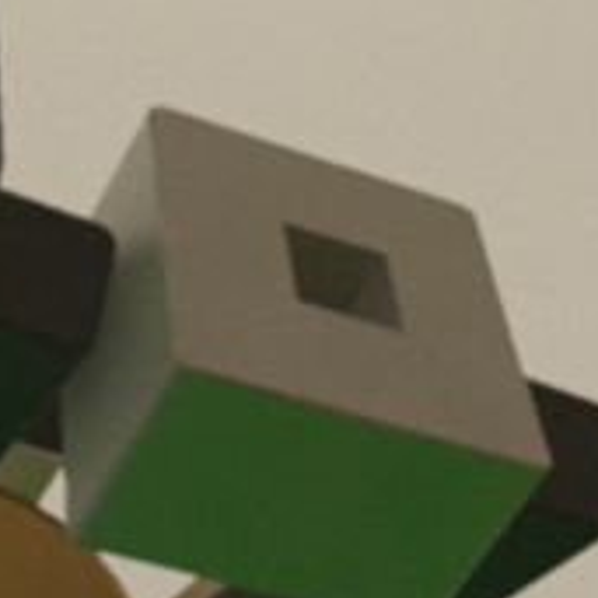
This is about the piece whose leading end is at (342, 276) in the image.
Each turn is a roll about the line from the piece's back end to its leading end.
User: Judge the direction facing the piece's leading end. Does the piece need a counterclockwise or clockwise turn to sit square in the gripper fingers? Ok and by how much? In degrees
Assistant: 5.8° clockwise

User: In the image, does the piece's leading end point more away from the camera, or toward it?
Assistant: Toward
